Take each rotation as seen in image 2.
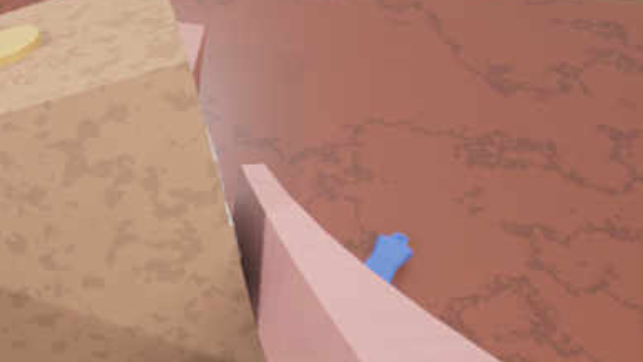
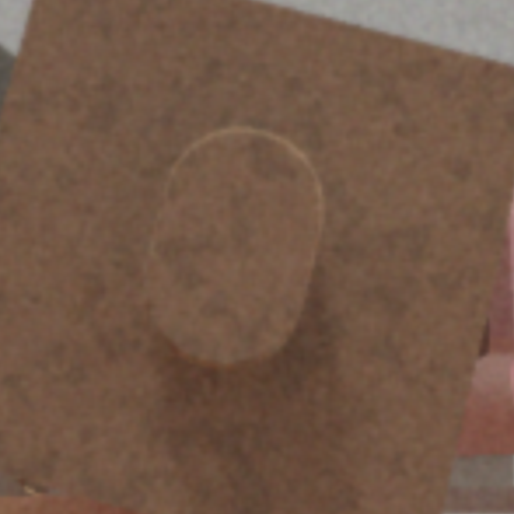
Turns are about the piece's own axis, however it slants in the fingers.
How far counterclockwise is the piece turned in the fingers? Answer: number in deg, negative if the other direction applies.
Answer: -16

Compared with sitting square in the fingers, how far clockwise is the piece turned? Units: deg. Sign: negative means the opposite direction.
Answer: 16
